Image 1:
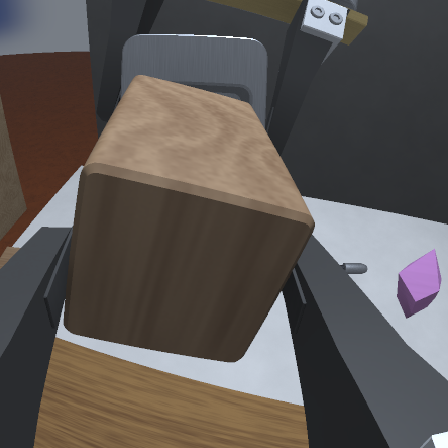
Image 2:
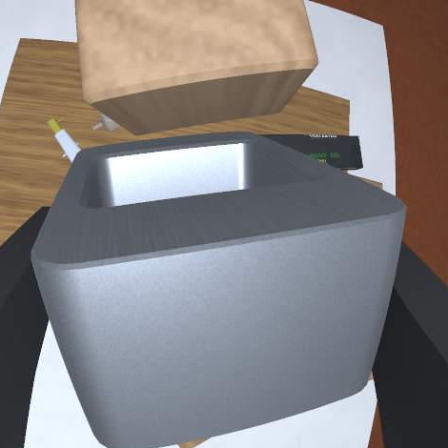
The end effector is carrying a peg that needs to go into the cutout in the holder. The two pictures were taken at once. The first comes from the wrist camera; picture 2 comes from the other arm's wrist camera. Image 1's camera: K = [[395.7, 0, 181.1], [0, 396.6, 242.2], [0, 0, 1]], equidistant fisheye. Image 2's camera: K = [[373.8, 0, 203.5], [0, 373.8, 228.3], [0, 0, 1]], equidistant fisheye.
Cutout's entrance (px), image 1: (191, 140)
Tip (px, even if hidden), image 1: (179, 142)
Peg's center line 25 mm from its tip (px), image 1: (178, 173)
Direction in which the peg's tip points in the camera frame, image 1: [0.00, -0.58, 0.82]
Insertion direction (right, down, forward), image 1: [0.02, -0.28, 0.96]
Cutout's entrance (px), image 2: (190, 162)
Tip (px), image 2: (205, 107)
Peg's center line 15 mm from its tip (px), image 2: (194, 43)
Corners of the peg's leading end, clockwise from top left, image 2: (87, 103), (315, 67), (278, 113), (135, 136)
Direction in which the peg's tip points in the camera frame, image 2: [0.16, 0.98, 0.09]
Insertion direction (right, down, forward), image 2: [0.06, 0.92, 0.40]
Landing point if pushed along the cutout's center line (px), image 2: (207, 160)
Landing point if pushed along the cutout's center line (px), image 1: (180, 141)

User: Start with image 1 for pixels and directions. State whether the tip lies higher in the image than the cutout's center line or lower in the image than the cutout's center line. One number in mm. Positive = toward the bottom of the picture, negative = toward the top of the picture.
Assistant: 0.4

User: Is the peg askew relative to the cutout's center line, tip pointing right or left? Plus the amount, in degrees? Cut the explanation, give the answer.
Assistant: Left, 1 deg

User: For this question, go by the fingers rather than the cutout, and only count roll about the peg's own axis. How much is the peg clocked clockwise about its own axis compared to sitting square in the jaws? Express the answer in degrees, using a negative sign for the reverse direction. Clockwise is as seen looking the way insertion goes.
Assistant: 13

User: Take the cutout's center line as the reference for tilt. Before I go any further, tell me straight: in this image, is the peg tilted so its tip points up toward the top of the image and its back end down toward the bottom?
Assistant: Yes

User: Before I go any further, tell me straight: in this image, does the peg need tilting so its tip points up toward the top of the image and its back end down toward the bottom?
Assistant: No

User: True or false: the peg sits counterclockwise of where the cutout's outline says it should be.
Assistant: False.

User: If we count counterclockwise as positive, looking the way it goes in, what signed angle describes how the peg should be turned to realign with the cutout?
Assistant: 13°
